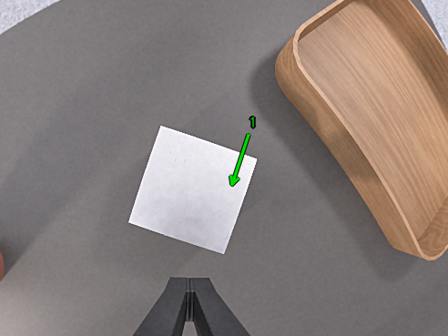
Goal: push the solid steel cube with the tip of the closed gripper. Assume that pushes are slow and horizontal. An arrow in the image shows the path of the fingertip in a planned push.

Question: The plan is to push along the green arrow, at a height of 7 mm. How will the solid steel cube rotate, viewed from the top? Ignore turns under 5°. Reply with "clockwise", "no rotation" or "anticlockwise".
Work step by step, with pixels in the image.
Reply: The push goes from (248, 134) to (232, 184).
In the image, it goes mostly down.
The center of mass is at (191, 188).
The push's line passes right of the center of mass.
Pushing down, right of the center of mass, turns it clockwise.
Answer: clockwise
